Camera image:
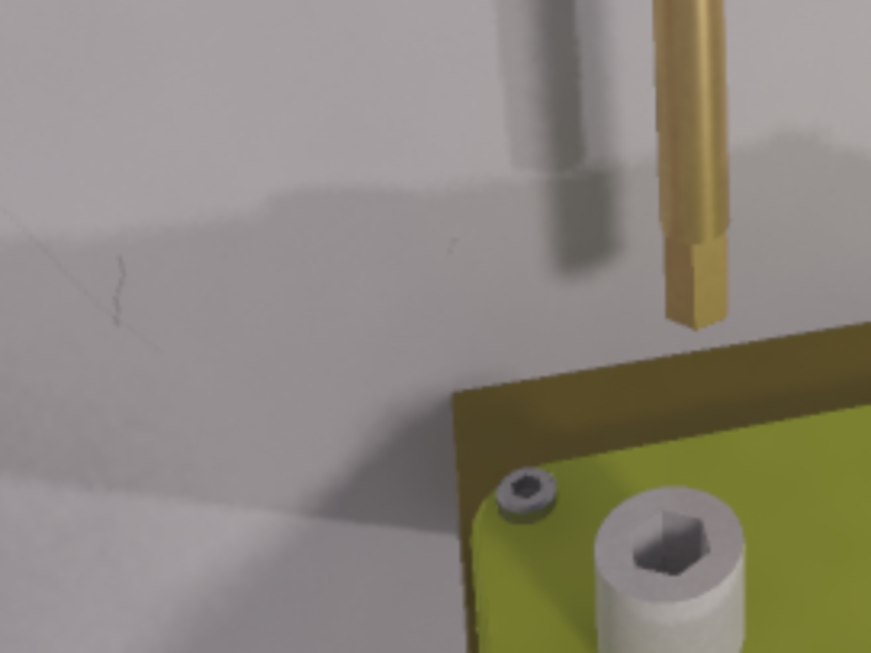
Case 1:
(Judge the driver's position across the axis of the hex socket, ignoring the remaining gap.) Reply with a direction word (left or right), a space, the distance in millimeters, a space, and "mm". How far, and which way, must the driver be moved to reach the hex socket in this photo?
left 3.0 mm
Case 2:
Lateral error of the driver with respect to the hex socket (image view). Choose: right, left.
Right
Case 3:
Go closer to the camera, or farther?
Closer.
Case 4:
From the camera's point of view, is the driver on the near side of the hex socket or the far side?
The far side.
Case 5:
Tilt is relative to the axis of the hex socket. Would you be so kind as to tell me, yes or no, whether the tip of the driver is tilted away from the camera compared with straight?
Yes
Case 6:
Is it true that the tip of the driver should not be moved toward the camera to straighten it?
No
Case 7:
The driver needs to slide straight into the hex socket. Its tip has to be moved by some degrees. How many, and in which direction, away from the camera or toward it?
2 degrees, toward the camera.
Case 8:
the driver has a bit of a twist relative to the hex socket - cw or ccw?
cw
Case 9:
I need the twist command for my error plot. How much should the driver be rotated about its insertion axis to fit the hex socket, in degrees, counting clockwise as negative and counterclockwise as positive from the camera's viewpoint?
14°
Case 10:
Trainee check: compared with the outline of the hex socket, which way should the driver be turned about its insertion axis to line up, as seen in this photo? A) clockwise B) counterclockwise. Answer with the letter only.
B
